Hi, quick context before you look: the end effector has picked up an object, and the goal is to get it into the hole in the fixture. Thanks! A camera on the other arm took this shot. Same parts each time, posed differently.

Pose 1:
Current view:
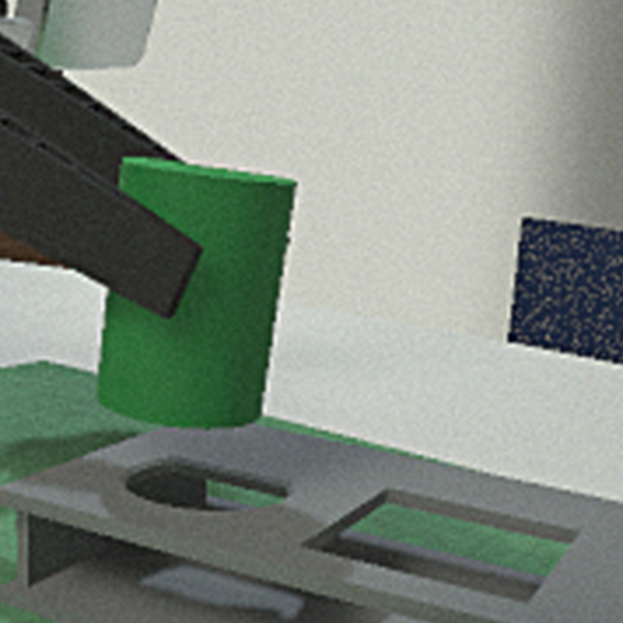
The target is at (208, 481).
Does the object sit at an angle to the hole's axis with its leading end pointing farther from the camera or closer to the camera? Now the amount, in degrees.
2 deg farther
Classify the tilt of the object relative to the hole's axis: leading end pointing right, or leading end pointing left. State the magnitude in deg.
4 deg left
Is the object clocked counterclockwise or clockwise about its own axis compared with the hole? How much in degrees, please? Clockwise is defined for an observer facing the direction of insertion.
21 deg counterclockwise
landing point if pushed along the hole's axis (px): (175, 483)

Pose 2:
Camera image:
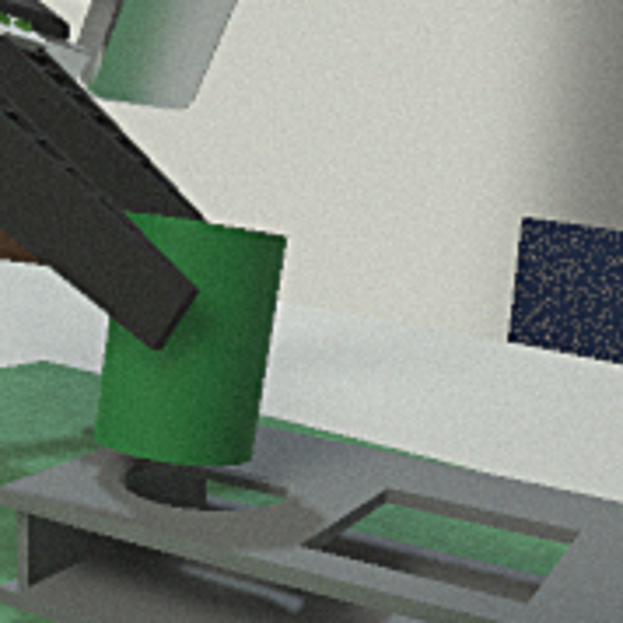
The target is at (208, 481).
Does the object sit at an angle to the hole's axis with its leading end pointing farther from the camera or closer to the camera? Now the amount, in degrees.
5 deg closer
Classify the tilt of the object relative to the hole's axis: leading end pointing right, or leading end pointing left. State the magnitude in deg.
5 deg left
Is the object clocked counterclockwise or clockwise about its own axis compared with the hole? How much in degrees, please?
3 deg clockwise
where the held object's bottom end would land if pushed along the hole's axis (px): (171, 473)

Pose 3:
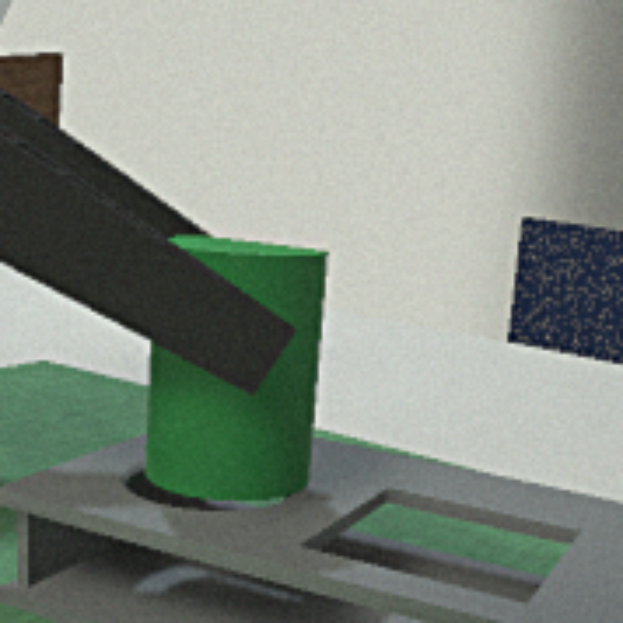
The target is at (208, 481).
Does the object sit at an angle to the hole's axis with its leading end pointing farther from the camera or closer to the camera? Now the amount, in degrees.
0 deg
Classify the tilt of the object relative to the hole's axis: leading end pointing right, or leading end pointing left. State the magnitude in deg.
0 deg
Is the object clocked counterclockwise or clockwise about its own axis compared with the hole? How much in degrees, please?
4 deg clockwise
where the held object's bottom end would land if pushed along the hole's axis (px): (226, 486)

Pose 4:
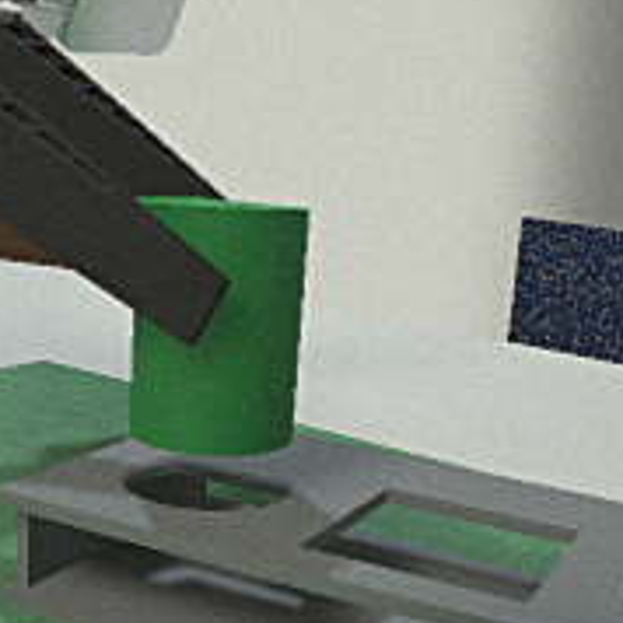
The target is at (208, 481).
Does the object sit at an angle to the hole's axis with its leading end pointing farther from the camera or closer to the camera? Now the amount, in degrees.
0 deg
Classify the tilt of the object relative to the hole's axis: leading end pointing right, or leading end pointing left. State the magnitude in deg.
0 deg
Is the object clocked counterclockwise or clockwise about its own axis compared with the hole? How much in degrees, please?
0 deg
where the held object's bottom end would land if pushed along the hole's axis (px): (208, 481)

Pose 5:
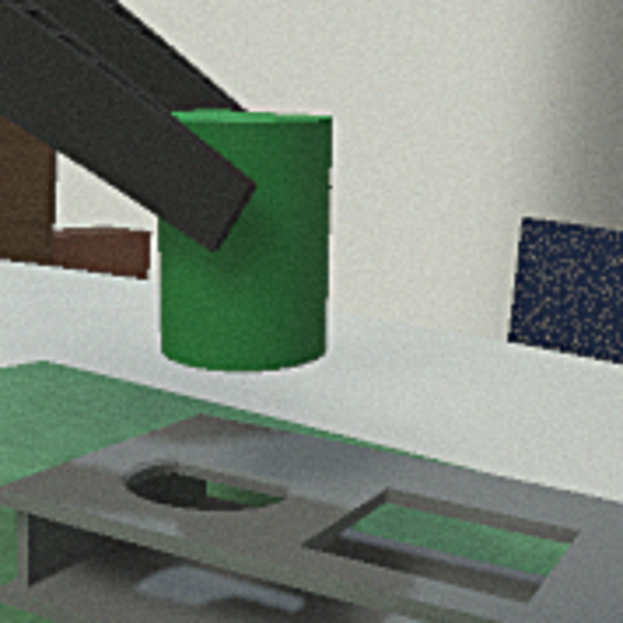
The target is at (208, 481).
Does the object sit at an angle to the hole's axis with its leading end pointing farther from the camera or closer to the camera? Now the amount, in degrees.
6 deg farther
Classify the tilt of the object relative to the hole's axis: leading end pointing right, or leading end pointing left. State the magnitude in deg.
4 deg right
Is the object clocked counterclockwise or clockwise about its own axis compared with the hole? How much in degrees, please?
0 deg
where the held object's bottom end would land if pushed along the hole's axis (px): (235, 479)

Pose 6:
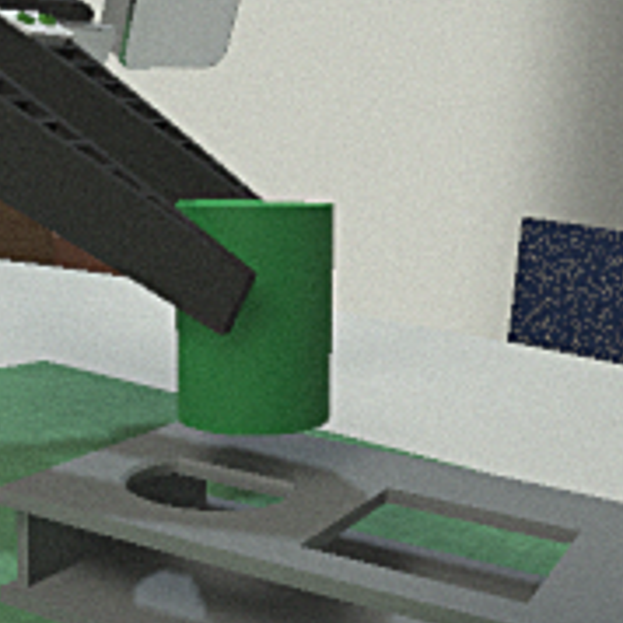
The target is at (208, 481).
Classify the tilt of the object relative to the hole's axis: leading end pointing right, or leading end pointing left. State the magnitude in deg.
4 deg right
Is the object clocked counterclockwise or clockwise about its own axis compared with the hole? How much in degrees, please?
6 deg clockwise
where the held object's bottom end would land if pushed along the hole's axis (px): (250, 460)

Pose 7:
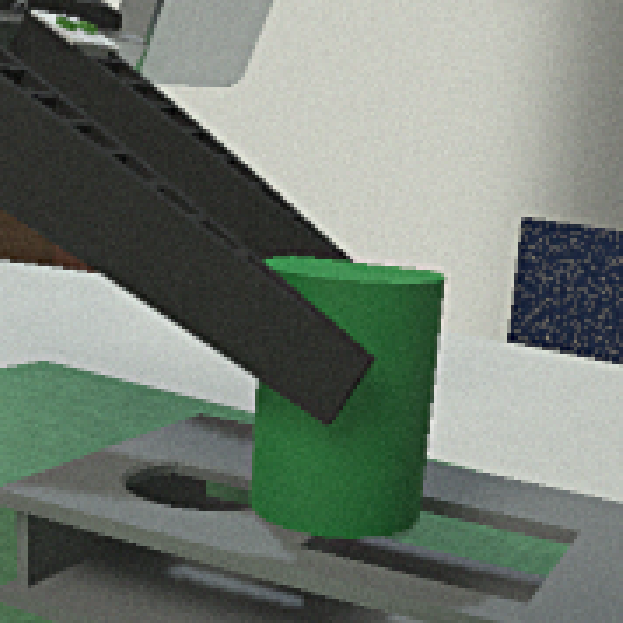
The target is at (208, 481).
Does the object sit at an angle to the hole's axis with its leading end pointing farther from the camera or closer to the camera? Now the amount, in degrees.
1 deg farther
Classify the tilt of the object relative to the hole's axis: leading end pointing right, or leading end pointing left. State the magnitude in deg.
1 deg right
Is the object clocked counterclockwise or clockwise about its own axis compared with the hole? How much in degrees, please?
14 deg counterclockwise
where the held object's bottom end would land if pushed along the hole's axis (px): (335, 510)

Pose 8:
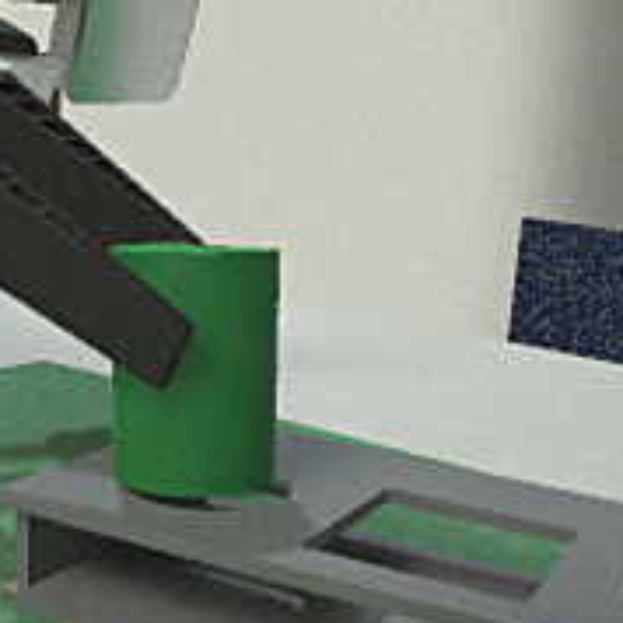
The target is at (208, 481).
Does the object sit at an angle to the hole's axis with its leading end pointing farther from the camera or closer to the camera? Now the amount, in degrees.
2 deg closer
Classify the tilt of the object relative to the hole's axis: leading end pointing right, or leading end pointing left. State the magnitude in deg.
3 deg right
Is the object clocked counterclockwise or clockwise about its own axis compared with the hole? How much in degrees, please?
4 deg clockwise
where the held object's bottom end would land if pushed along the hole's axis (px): (194, 478)
